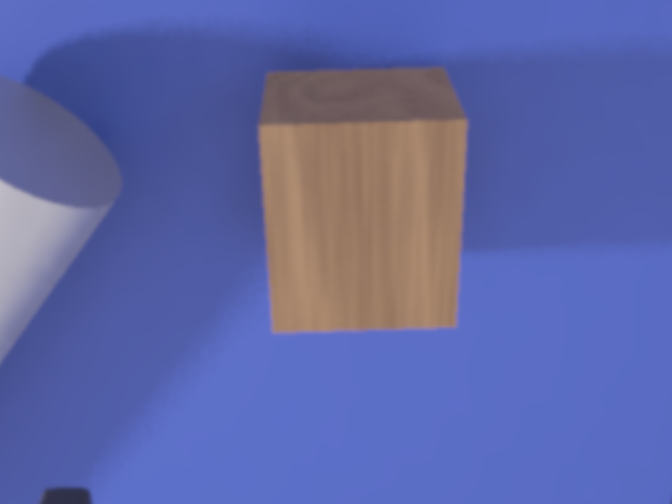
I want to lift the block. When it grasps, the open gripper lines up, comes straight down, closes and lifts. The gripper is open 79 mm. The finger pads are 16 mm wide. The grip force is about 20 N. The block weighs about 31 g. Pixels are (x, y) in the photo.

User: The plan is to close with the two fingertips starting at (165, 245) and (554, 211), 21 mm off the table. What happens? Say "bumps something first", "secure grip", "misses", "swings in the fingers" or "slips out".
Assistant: secure grip
